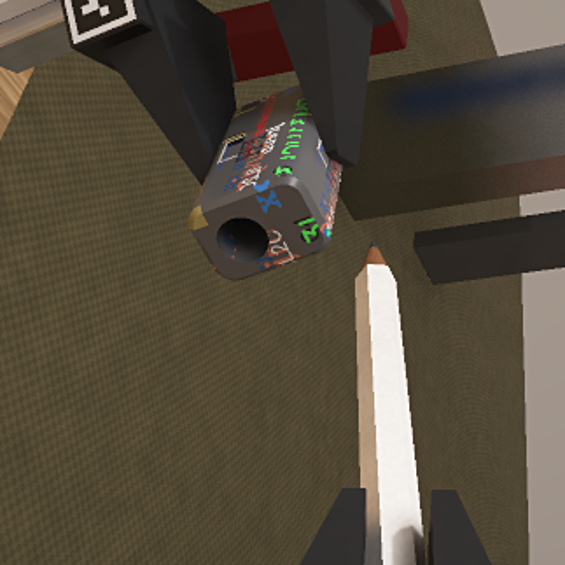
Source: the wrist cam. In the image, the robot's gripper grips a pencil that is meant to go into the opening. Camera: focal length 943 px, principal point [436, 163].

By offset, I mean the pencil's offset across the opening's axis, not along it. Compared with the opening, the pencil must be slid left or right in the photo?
Left
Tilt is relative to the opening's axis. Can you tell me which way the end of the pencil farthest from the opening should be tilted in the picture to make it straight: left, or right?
Left
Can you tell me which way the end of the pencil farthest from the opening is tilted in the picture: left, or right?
Right
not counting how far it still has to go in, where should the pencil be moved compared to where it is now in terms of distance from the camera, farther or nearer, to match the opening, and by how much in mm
farther, 6.1 mm
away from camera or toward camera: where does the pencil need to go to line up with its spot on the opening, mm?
away from camera, 6.1 mm
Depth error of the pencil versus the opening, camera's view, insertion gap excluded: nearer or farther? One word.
nearer
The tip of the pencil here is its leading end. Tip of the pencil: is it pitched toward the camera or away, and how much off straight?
Away, 6°
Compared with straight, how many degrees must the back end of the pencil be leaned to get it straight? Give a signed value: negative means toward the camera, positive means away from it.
+6°
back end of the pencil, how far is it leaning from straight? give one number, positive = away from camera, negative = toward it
-6°
